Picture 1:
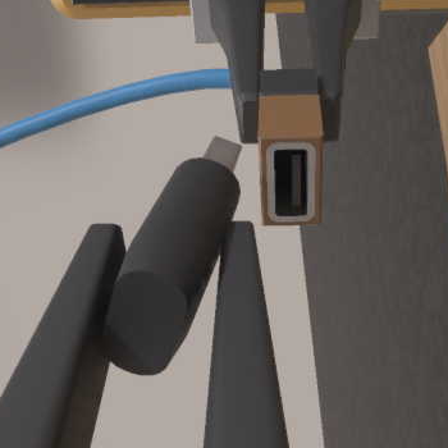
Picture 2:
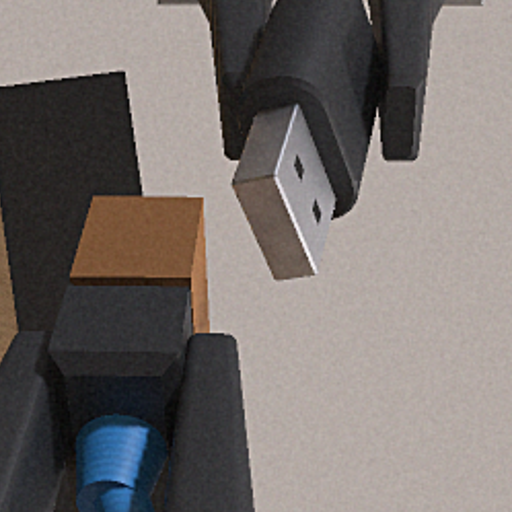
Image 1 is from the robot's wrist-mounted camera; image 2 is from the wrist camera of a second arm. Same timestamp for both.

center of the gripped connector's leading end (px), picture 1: [217, 173]
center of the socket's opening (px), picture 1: [291, 183]
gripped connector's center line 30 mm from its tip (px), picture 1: [161, 287]
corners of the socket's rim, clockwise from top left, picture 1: [273, 149], [307, 148], [307, 215], [275, 216]
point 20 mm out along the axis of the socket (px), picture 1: [293, 266]
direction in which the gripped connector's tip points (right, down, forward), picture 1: [0.18, -0.51, 0.84]
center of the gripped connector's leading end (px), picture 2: [275, 231]
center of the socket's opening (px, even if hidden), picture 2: [155, 274]
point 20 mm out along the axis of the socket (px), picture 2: [175, 169]
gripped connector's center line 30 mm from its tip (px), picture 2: [325, 61]
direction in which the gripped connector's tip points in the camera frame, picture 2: [-0.19, 0.70, -0.69]
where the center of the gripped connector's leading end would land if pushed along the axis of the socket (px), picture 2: [274, 243]
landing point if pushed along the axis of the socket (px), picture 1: [218, 165]
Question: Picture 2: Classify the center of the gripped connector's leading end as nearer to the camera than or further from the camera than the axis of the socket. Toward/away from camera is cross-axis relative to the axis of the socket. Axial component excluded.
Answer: nearer
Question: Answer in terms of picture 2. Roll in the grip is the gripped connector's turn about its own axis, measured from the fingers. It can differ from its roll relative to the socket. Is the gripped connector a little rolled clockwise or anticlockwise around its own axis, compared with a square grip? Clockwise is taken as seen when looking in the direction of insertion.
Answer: clockwise
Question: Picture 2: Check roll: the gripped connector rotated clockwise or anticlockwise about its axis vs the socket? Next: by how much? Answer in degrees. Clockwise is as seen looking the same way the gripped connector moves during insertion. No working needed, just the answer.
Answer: clockwise, 19°
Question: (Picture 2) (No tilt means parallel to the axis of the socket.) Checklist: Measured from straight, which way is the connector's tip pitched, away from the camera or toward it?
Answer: The tip is pitched 8° away from the camera.
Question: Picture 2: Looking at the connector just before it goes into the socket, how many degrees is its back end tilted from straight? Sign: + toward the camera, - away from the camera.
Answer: +8°
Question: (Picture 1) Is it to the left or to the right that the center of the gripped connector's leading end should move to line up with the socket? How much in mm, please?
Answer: right, 11.4 mm
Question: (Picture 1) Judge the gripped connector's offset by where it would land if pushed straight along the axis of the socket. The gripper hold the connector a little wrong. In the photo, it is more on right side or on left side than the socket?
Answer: Left side
